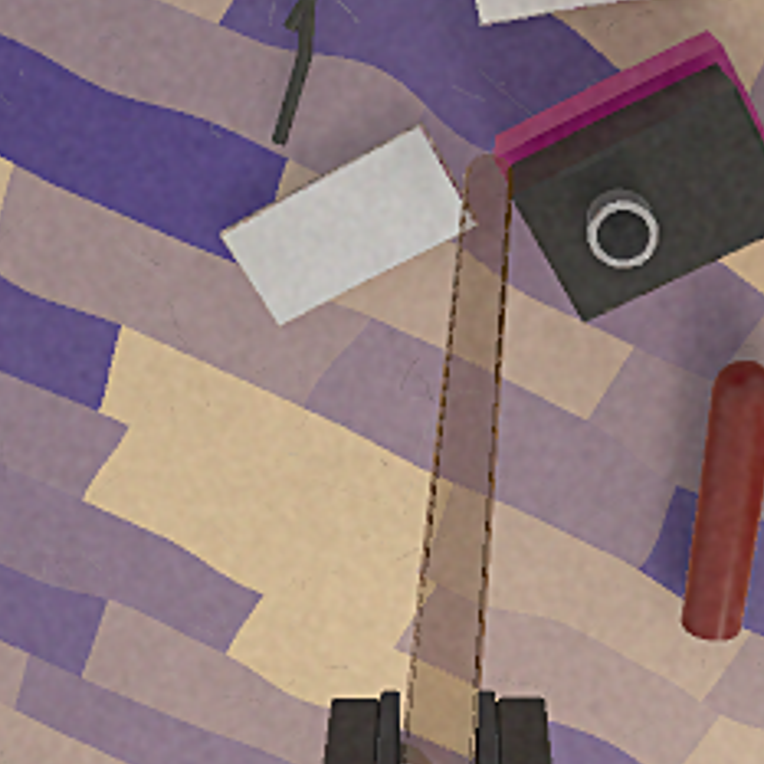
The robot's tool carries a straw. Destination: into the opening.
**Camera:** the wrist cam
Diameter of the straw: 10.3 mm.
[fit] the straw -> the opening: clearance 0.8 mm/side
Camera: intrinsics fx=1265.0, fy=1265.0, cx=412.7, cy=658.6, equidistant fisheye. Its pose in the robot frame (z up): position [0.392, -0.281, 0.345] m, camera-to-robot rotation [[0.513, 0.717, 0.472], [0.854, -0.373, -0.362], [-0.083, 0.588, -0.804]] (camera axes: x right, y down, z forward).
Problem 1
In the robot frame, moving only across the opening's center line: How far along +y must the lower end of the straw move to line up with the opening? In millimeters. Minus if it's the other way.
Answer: 19
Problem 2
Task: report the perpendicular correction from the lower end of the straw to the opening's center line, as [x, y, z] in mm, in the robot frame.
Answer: [27.0, 18.5, 0.0]
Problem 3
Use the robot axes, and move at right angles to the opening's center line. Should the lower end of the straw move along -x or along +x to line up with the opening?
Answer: +x
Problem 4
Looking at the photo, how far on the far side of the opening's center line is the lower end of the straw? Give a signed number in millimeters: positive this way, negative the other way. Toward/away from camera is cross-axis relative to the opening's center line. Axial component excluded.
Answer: -17
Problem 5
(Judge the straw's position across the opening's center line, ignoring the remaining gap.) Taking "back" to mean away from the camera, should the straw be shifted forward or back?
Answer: back
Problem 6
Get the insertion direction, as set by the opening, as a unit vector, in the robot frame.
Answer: [0.00, 0.00, -1.00]
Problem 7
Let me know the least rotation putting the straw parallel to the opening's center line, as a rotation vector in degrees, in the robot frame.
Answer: [-10, -15, 0]
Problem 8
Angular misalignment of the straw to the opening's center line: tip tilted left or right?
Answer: right
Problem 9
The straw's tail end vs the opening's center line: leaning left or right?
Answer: left
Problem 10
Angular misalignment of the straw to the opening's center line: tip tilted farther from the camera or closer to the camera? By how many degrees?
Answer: 17.7 degrees closer
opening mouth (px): x=623, y=235
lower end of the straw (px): x=489, y=174
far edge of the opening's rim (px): x=624, y=260
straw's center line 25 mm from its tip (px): x=483, y=239
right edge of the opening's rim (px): x=650, y=234
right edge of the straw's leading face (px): x=513, y=173
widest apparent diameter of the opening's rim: 54 px
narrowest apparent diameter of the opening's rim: 51 px
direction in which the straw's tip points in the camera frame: [0.09, -0.81, 0.58]
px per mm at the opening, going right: 4.5
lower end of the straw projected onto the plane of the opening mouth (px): x=489, y=169
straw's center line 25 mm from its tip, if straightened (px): x=485, y=204
